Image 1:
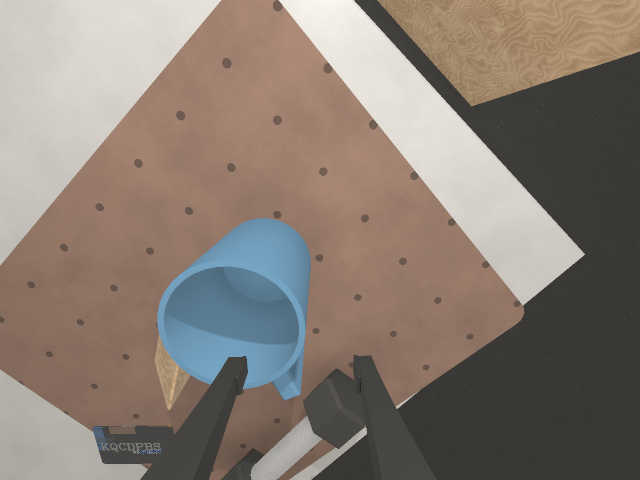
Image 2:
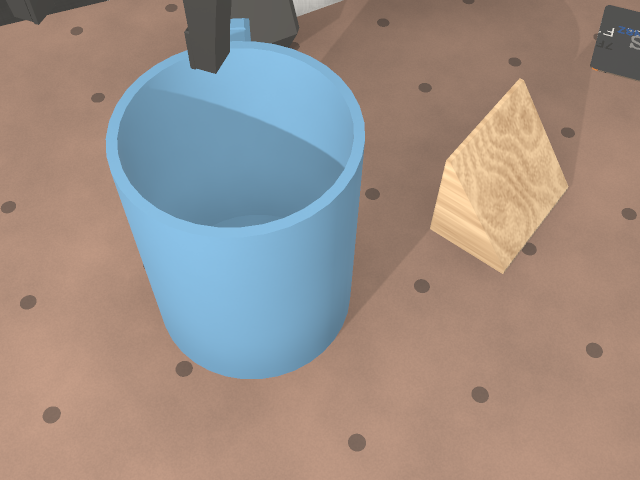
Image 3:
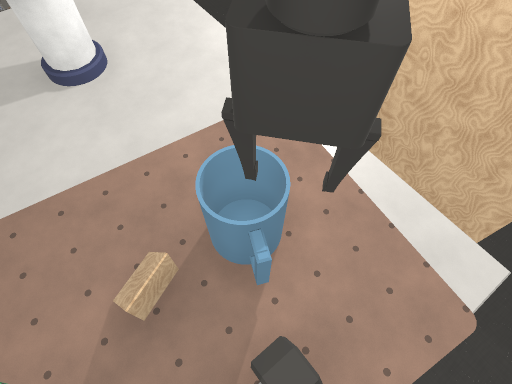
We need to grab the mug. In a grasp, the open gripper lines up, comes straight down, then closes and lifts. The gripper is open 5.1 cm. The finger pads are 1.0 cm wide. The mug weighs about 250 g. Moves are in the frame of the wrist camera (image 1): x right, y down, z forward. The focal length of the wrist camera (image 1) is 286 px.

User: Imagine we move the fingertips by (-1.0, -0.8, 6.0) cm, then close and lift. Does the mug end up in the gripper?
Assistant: Yes

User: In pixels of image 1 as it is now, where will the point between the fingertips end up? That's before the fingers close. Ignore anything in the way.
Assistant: (291, 314)

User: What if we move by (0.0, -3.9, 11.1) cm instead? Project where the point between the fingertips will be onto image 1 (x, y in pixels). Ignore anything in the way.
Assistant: (309, 263)

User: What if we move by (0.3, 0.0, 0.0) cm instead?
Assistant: (306, 363)

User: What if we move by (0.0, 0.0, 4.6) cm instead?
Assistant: (305, 332)

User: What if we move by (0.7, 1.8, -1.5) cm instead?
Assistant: (313, 418)
